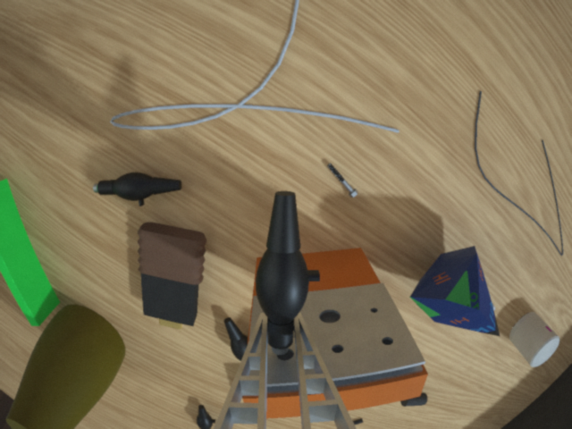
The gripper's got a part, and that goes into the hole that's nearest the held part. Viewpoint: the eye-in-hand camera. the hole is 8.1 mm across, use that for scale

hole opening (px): (285,354)
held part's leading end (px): (279,349)
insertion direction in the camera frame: [0.08, 0.93, 0.35]
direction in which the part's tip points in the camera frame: [-0.03, 0.95, 0.31]
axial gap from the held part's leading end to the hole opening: 2.5 mm
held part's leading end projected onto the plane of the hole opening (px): (280,353)
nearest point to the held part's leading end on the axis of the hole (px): (284,350)

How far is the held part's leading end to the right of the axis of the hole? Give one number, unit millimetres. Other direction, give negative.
-2.1

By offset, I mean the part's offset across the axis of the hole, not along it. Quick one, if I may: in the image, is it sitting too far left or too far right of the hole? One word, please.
left

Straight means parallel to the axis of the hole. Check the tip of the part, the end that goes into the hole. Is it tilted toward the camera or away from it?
Toward the camera

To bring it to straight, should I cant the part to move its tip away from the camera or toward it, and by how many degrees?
Tip away from the camera, 2°

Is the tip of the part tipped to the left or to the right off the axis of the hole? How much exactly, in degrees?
left, 7 degrees

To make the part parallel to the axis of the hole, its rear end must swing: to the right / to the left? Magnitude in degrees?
left, 7 degrees
